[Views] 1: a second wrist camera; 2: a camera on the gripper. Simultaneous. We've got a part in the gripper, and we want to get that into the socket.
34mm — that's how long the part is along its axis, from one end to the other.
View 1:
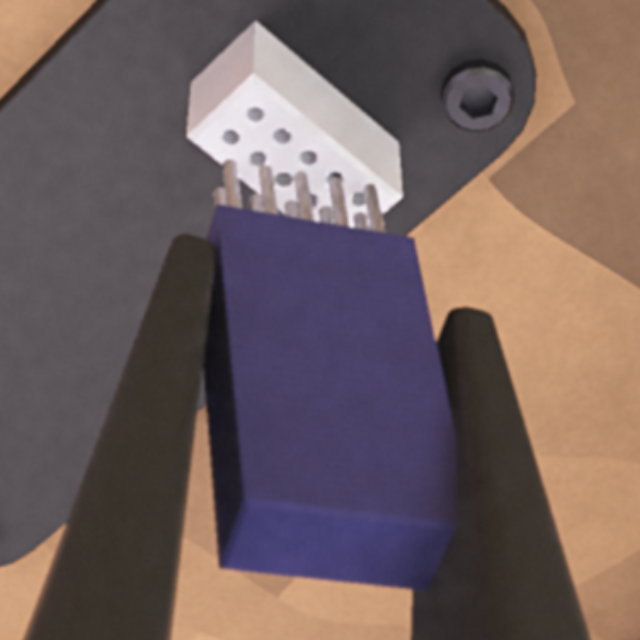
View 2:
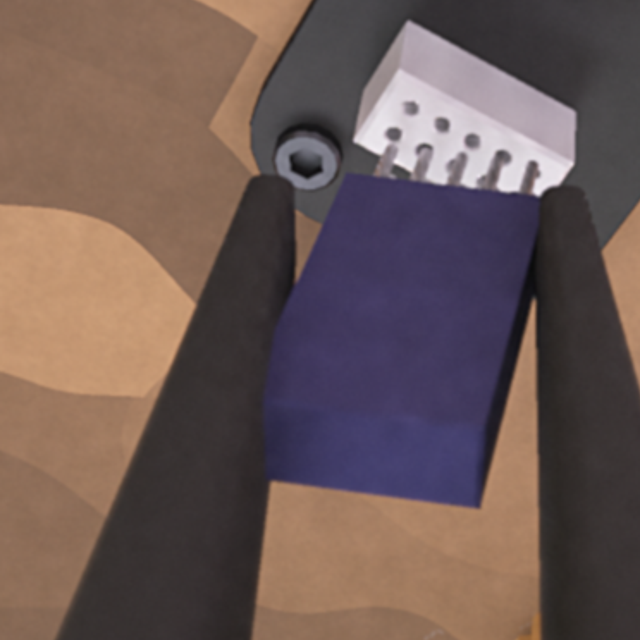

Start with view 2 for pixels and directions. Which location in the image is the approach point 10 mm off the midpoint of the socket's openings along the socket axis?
(454, 231)

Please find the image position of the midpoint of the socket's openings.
(463, 154)

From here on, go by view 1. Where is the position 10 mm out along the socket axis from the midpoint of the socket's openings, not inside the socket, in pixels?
(296, 251)

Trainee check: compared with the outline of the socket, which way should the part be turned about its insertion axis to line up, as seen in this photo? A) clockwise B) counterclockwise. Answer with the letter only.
A

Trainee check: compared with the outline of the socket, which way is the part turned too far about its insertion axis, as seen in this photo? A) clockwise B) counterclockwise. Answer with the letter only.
B

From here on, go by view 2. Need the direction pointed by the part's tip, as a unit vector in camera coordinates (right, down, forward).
[0.15, -0.56, 0.82]

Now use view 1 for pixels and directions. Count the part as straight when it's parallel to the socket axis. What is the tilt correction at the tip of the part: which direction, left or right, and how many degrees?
Right, 5°

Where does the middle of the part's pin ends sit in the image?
(295, 190)

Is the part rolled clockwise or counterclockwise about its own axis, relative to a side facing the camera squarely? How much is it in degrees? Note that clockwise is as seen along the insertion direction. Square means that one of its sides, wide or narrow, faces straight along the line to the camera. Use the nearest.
clockwise, 22 deg

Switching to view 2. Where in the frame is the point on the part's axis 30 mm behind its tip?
(376, 417)

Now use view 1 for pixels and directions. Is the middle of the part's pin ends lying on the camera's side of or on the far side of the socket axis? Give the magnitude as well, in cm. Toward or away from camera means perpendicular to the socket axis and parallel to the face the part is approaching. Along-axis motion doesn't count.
0.00 cm

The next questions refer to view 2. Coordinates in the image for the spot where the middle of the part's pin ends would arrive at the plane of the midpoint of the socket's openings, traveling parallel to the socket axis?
(463, 154)

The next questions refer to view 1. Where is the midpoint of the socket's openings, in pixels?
(296, 170)

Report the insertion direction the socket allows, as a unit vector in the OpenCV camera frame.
[-0.04, -0.66, 0.75]

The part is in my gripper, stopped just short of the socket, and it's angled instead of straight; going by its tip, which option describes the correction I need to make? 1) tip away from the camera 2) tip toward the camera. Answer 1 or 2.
1

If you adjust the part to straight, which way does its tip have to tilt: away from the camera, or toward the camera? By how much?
Away from the camera, 4 degrees

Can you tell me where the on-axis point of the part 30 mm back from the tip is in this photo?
(340, 504)

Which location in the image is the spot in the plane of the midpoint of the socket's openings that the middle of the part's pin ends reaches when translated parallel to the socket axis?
(295, 170)

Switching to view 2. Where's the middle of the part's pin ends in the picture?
(461, 173)
